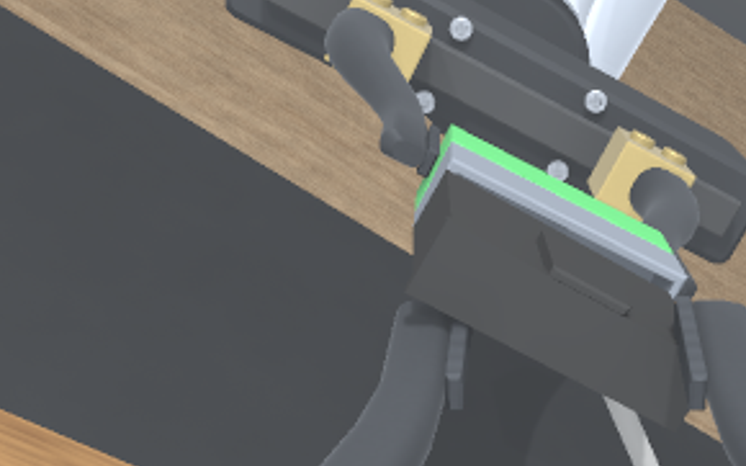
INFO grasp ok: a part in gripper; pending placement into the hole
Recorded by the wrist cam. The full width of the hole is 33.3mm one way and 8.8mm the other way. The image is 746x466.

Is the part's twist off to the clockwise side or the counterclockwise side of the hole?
clockwise
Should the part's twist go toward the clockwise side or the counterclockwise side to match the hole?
counterclockwise
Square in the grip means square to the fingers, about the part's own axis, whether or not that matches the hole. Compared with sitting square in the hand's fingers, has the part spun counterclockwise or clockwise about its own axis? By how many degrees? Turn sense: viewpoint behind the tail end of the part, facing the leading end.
Clockwise, 31 degrees
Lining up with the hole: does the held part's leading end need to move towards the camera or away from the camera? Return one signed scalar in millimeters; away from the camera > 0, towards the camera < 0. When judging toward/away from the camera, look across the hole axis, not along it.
+2.6
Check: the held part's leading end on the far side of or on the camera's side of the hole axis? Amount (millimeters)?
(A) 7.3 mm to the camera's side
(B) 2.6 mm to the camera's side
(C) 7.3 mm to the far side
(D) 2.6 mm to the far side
B
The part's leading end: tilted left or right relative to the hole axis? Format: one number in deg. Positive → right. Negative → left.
-1
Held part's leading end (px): (543, 259)
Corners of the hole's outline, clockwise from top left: (456, 172), (674, 282), (643, 336), (426, 230)
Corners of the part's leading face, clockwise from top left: (446, 168), (668, 291), (634, 345), (412, 226)
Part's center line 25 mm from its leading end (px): (565, 330)
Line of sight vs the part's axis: 19 degrees
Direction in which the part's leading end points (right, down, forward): [-0.11, -0.37, 0.92]
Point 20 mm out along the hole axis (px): (566, 305)
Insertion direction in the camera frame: [-0.09, -0.35, 0.93]
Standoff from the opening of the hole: 8.4 mm
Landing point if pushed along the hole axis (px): (539, 241)
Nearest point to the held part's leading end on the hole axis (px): (558, 275)
